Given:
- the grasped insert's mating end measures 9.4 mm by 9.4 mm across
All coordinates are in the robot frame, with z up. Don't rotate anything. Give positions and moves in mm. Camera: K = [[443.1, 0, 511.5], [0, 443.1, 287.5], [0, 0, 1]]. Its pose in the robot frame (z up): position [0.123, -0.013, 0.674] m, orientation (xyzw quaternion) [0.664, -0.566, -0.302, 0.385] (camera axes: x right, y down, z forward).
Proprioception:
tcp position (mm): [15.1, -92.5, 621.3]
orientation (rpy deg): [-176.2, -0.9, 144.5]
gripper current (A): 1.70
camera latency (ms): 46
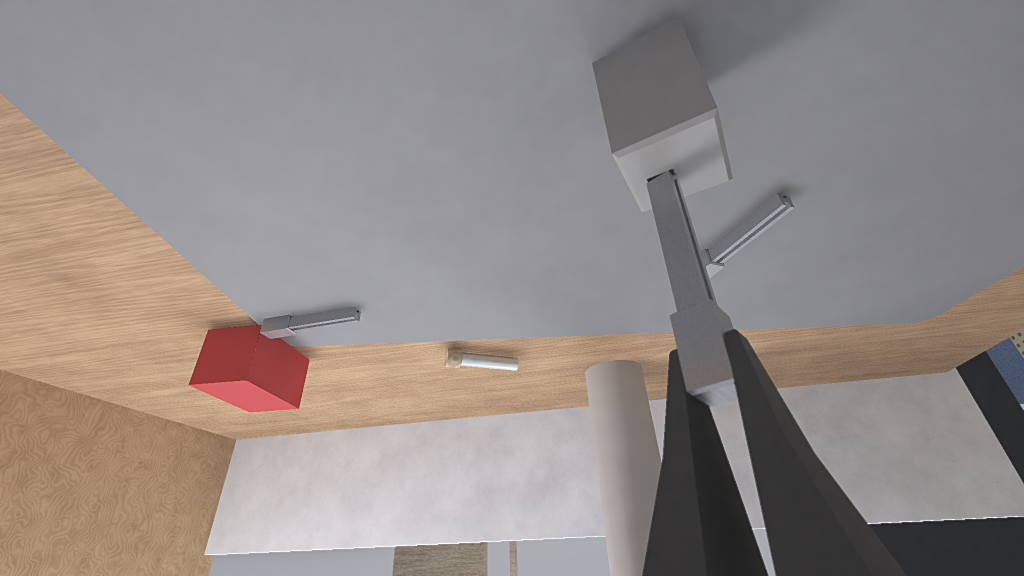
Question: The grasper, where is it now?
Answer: [15.1, -92.5, 621.3]
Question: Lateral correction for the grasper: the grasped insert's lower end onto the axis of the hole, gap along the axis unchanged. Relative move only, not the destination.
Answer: [-0.8, -0.8, 0.0]
